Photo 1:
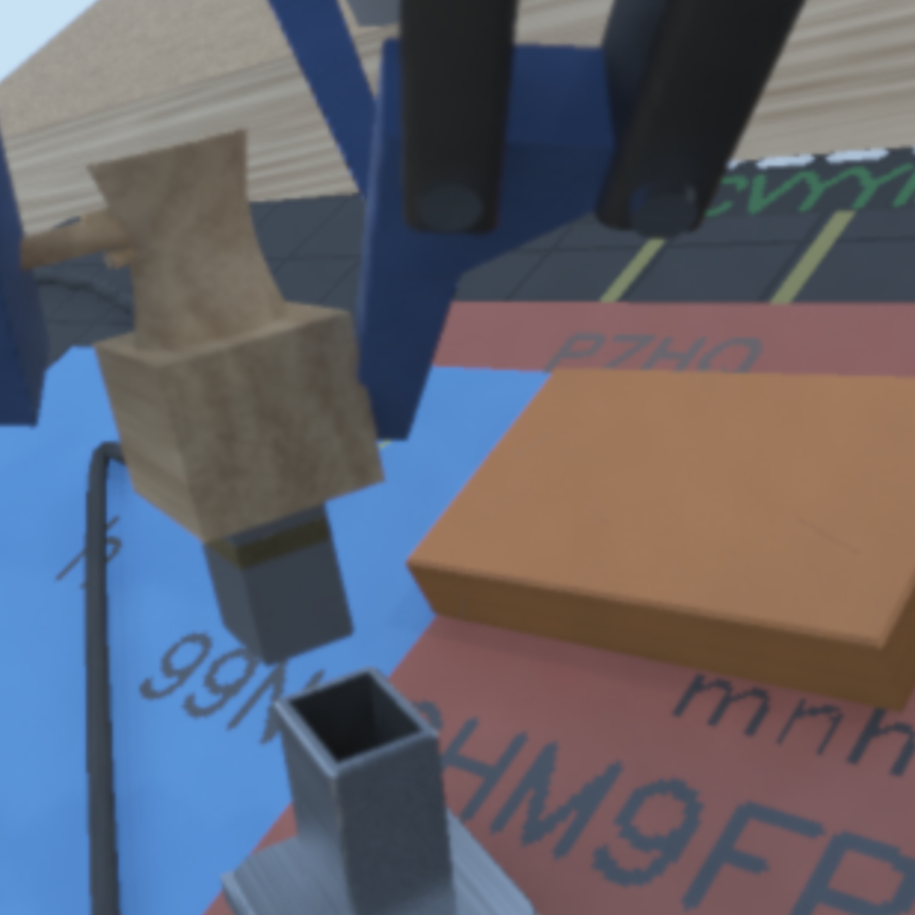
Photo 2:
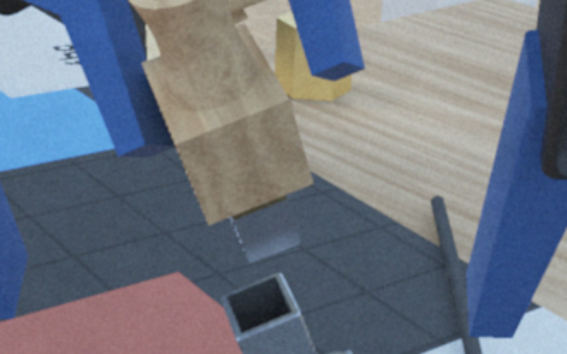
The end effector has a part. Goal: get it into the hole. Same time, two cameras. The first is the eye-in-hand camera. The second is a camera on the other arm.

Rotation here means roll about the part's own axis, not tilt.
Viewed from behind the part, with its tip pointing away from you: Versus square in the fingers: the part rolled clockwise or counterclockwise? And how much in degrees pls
22° counterclockwise
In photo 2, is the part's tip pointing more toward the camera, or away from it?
Away
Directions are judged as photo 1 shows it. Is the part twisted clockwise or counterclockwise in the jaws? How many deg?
22° counterclockwise
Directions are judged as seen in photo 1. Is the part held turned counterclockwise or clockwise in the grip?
Counterclockwise
